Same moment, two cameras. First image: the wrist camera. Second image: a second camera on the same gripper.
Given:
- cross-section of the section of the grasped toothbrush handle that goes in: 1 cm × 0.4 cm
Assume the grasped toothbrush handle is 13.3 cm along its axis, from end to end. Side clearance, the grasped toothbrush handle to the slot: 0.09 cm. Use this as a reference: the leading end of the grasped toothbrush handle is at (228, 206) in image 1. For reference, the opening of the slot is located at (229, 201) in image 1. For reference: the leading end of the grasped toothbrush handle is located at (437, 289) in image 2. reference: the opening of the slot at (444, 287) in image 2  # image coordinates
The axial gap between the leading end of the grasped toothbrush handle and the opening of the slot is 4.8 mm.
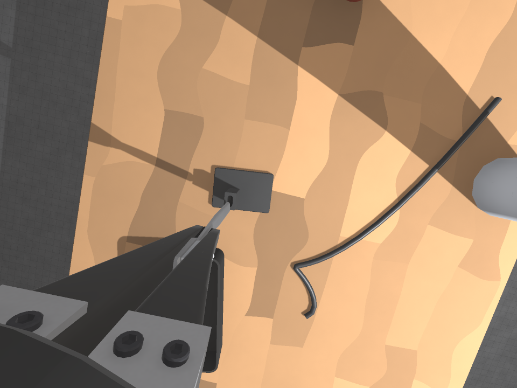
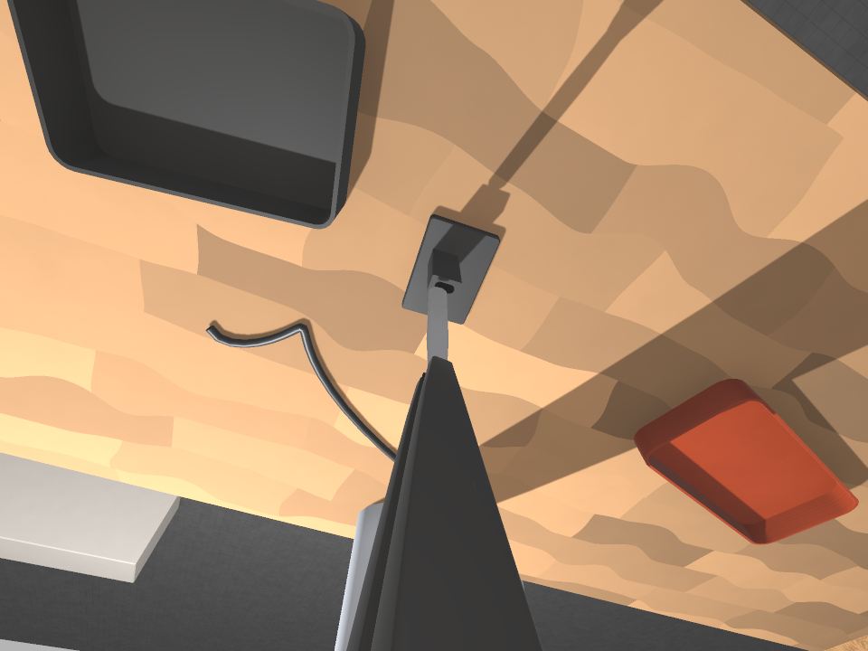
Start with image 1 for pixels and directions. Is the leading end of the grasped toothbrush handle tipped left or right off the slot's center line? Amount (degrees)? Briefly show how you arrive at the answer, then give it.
Leading end at (228, 206)
50 mm back along its center line: (217, 219)
If it were straight, that would be at (220, 218)
The difference has a component of 2.7 px left
At about 1.27 px/mm, that's 2.7 / 1.27 = 2.1 mm
Its tail end leans asin(2.1 / 50) = 2° that way, so its leading end points right
Answer: right, 2°
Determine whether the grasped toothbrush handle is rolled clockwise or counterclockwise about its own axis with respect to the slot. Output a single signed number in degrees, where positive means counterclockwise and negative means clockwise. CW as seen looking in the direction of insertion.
8
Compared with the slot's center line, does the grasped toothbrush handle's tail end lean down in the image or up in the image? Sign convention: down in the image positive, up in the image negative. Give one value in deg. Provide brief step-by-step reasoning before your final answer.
Leading end at (228, 206)
50 mm back along its center line: (217, 219)
If it were straight, that would be at (220, 218)
The difference has a component of 1.2 px down in the image
At about 1.24 px/mm, that's 1.2 / 1.24 = 1.0 mm
Its tail end leans asin(1.0 / 50) = 1° that way, so its leading end points up in the image
Answer: 1
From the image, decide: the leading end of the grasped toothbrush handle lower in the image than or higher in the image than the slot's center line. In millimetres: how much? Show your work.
Leading end at (228, 206), slot at (229, 201)
Gap along the axis ≈ 4.8 mm
Pushed straight in, it lands at (229, 205)
Its miss has a component of 4.0 px down in the image
Scale that way ≈ 0.96 px/mm
Offset = 4.0 / 0.96 = 4.2 mm
Answer: lower, 4.2 mm
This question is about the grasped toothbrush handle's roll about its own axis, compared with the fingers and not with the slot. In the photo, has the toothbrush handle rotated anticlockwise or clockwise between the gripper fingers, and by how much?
It has rotated 14° anticlockwise between the fingers.
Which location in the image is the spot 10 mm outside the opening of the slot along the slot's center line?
(228, 203)
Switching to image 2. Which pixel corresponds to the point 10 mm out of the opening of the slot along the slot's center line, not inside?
(444, 295)
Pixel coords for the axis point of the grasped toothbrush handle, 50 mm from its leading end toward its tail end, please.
(437, 335)
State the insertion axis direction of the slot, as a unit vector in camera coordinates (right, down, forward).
[0.00, -0.54, 0.84]
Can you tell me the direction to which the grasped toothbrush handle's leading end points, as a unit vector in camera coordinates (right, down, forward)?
[0.01, -0.50, 0.86]
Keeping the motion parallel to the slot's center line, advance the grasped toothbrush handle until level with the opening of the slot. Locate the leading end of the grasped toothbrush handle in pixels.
(437, 285)
